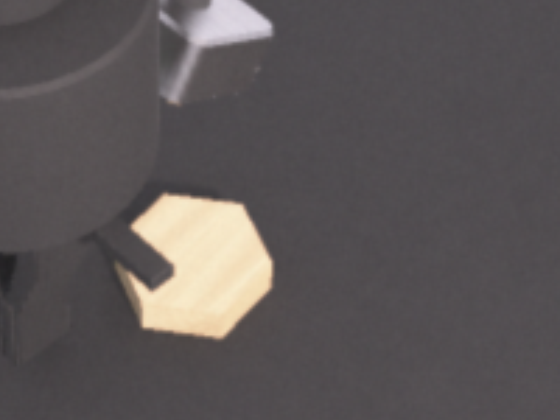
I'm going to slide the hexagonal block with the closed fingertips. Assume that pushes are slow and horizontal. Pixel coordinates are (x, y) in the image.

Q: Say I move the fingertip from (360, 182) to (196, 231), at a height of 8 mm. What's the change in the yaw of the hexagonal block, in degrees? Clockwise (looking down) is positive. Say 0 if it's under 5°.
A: -33
